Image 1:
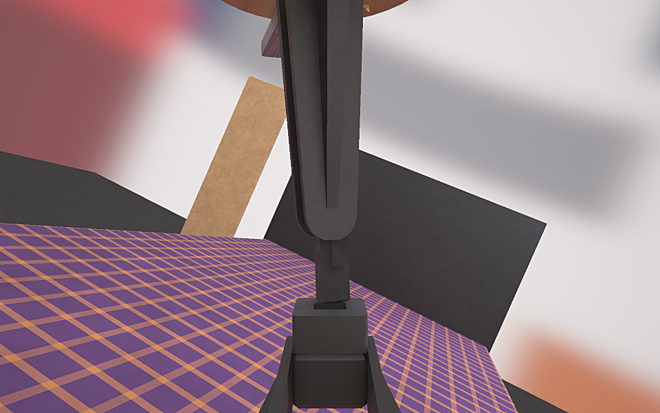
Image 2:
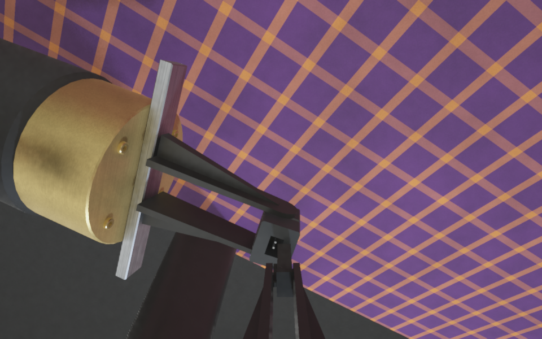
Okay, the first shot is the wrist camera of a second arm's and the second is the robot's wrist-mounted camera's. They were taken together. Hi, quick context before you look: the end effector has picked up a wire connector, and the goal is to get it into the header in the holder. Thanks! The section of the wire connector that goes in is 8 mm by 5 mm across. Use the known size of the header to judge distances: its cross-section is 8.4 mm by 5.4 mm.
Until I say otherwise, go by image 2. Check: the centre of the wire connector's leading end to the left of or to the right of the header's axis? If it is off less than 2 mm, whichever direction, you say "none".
Right

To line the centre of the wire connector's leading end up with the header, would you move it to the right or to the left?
Left

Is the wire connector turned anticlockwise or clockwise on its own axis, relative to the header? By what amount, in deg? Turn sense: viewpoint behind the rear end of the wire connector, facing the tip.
19 degrees anticlockwise

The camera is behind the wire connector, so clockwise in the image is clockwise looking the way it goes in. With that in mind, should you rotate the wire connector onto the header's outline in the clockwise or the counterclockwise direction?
Rotate it in the clockwise direction.

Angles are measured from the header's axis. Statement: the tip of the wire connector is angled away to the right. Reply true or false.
false

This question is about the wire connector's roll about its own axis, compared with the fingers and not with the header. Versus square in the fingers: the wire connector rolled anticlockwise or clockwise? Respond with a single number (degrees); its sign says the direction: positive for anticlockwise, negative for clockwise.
0

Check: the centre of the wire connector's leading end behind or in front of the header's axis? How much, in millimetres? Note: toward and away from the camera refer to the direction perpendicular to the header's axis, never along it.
1.7 mm behind
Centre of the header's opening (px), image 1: (329, 306)
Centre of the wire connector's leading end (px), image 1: (332, 300)
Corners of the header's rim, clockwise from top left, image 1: (314, 303), (345, 303), (346, 309), (313, 309)
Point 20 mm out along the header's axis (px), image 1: (329, 229)
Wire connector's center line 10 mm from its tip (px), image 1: (331, 263)
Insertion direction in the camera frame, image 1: [0.00, 1.00, 0.06]
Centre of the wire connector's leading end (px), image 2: (284, 252)
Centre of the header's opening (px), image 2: (274, 247)
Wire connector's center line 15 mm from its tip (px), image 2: (284, 274)
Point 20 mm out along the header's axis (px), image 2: (269, 277)
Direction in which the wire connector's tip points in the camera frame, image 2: [0.03, -0.27, 0.96]
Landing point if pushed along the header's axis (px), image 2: (284, 252)
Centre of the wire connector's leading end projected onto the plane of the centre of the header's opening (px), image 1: (332, 301)
